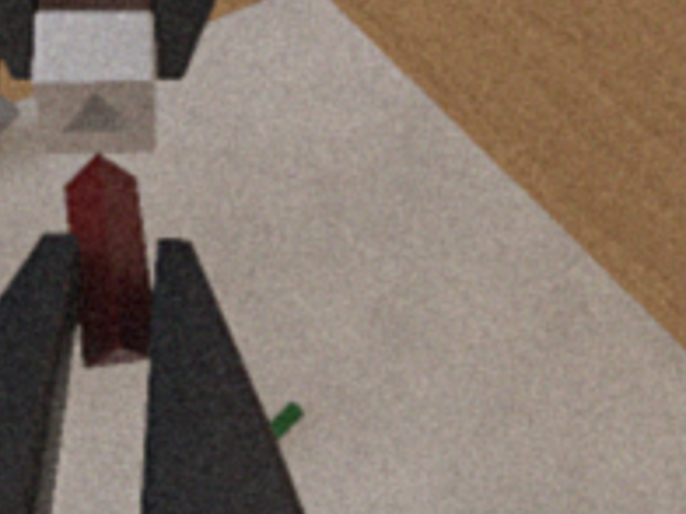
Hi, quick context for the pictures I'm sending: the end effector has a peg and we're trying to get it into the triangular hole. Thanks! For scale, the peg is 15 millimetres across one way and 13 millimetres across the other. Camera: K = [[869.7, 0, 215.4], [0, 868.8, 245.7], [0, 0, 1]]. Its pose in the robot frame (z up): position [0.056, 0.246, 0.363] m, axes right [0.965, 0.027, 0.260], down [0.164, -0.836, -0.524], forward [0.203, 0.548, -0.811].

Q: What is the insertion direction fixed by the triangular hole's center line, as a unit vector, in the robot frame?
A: [-0.12, 0.99, 0.11]
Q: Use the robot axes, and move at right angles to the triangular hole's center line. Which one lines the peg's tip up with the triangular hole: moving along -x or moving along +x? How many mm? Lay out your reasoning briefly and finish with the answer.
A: Move right ≈ -0.1 mm, along [0.98, 0.10, 0.15]
Move to the far side ≈ 0.1 mm, along [0.14, 0.13, -0.98]
x: -0.1 × 0.98 + 0.1 × 0.14 = -0.1 mm
Answer: -x, 0.1 mm
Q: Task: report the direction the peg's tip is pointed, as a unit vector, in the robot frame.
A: [-0.23, 0.96, 0.16]
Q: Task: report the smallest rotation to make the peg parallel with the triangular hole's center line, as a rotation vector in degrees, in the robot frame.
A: [-3, 0, -6]
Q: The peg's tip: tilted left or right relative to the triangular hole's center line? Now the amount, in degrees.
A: left, 6°
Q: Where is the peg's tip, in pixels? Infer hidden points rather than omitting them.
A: (99, 169)
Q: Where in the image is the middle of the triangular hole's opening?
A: (98, 119)
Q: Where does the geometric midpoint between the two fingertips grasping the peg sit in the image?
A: (118, 262)
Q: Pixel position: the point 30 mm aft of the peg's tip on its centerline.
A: (116, 311)
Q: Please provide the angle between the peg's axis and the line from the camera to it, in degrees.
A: 63°
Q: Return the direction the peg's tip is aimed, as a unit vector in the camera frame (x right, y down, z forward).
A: [-0.16, -0.92, 0.35]
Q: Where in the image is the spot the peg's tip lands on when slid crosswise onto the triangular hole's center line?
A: (98, 169)
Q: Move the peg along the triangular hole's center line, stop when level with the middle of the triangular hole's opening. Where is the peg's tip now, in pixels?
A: (98, 119)
